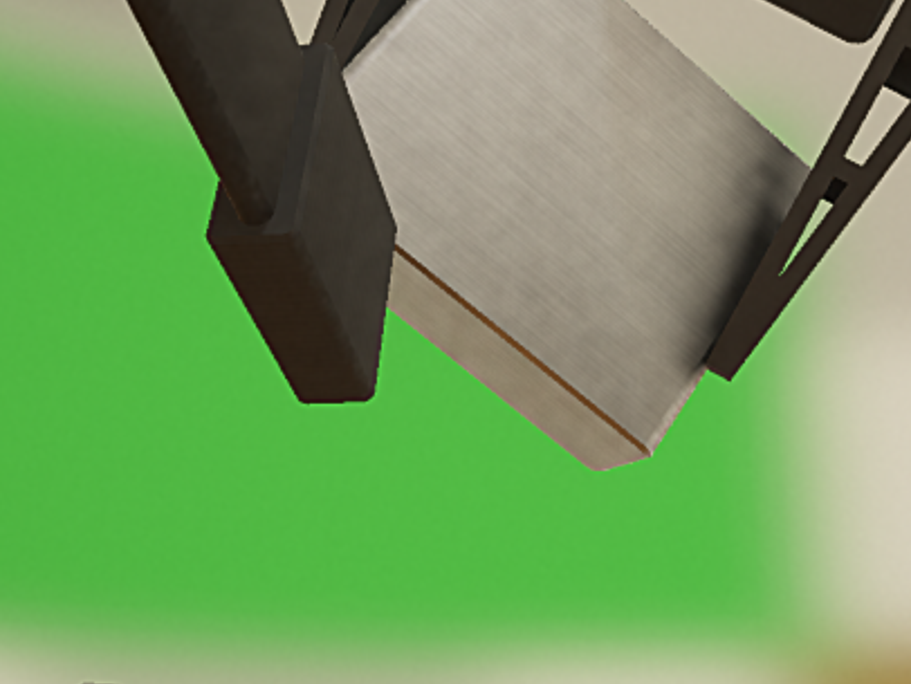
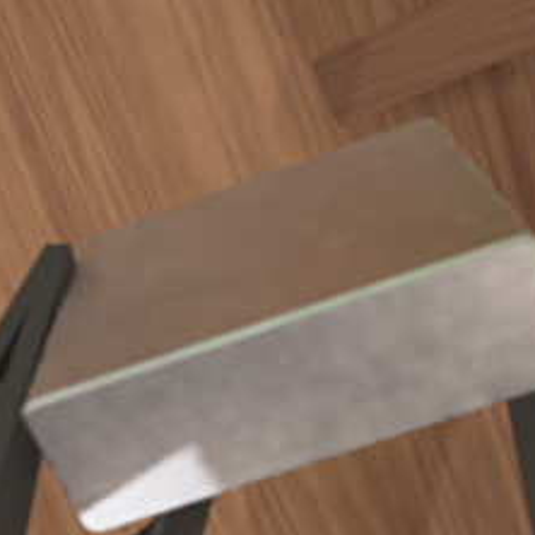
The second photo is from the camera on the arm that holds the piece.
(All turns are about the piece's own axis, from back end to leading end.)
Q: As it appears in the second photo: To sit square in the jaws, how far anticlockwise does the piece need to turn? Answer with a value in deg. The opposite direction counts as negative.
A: -19
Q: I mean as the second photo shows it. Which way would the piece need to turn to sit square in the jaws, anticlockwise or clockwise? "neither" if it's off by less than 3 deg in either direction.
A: Clockwise
